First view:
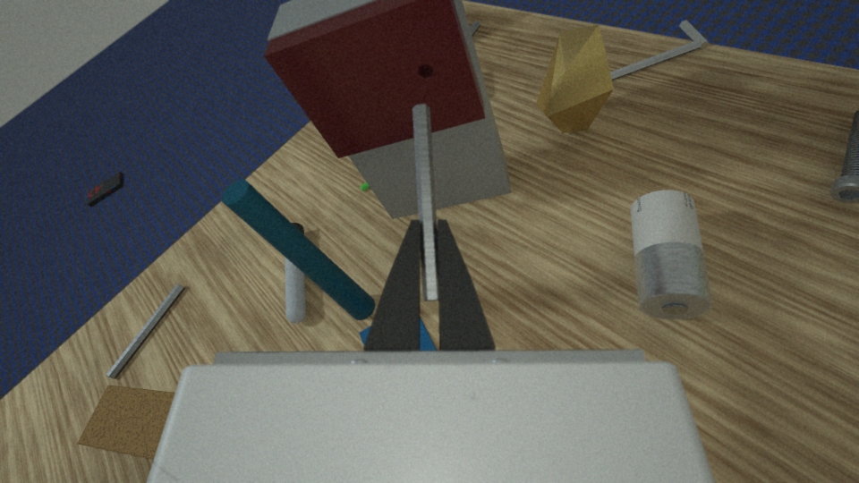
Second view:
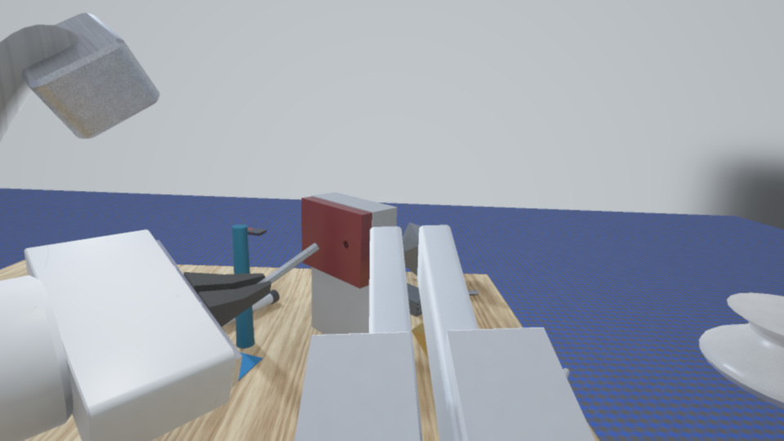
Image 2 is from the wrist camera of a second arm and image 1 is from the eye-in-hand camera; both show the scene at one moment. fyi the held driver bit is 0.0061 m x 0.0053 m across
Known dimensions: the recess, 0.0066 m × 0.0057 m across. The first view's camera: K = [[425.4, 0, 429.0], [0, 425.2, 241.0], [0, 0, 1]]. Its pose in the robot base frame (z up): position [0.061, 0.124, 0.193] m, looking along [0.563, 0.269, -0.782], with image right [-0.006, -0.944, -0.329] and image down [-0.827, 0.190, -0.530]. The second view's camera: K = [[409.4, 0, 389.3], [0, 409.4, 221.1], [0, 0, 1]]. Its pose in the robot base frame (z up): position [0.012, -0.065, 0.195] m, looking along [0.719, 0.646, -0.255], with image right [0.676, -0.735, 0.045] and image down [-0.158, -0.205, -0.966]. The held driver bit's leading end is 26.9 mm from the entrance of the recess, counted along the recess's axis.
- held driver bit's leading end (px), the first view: (421, 106)
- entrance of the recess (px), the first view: (425, 72)
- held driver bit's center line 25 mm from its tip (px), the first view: (425, 175)
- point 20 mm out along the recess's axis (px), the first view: (426, 104)
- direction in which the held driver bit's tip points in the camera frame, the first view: [-0.06, -0.99, 0.15]
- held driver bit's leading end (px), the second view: (316, 246)
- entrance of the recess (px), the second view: (345, 245)
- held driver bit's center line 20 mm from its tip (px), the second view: (294, 262)
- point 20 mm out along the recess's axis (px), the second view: (324, 250)
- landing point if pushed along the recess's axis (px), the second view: (345, 239)
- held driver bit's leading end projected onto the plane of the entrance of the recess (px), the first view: (421, 62)
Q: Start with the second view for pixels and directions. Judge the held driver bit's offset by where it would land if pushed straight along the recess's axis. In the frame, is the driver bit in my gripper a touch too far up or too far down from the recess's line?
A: up
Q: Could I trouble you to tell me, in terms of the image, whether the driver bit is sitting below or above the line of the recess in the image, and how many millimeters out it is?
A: Above, 4.4 mm
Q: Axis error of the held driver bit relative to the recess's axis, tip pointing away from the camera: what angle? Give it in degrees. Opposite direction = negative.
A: -15.6
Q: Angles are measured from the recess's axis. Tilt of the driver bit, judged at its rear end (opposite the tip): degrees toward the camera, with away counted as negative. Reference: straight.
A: -15.6°
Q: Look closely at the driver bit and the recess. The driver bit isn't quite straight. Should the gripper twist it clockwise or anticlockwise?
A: anticlockwise
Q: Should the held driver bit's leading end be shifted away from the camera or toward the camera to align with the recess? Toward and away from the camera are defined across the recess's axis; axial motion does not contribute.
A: away
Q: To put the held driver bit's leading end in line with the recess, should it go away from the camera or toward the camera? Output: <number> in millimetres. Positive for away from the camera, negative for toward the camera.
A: 1.7
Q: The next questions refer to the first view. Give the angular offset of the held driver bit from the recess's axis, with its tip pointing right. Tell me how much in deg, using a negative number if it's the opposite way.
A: -3.3
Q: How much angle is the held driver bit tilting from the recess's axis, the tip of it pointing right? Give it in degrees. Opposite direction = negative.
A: -3.3
